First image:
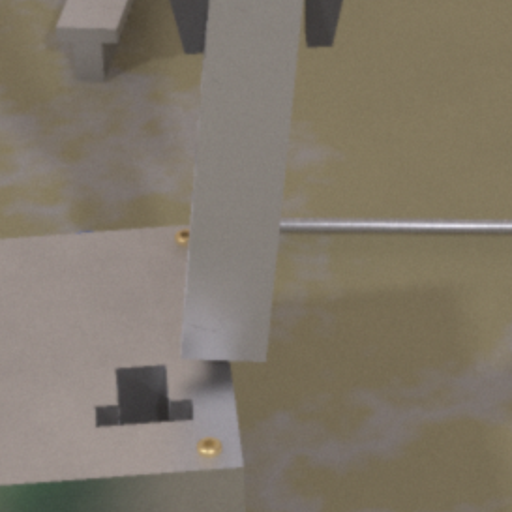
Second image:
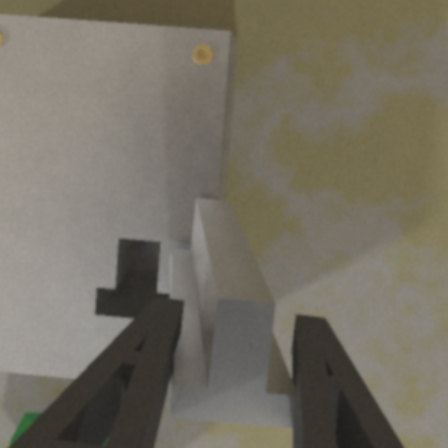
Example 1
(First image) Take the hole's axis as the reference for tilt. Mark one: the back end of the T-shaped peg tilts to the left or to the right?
right
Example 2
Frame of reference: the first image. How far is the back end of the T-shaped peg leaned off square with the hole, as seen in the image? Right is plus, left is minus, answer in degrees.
7°
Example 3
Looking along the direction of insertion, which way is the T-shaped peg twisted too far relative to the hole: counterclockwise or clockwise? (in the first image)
clockwise
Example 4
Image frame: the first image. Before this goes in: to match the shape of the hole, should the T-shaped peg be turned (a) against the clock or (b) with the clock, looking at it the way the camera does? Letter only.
a
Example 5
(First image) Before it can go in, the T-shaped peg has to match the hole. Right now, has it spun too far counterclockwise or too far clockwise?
clockwise
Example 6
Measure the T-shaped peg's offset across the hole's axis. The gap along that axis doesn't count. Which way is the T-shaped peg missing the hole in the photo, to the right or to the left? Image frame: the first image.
It's missing it to the right.
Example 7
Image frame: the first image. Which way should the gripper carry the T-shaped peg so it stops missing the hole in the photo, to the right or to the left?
It should carry it to the left.
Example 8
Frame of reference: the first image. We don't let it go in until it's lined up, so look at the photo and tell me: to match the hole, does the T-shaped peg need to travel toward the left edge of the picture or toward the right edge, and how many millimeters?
Toward the left edge, 15 mm
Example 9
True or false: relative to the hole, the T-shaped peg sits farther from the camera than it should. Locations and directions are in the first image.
True
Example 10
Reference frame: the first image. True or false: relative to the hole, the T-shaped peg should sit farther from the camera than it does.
False
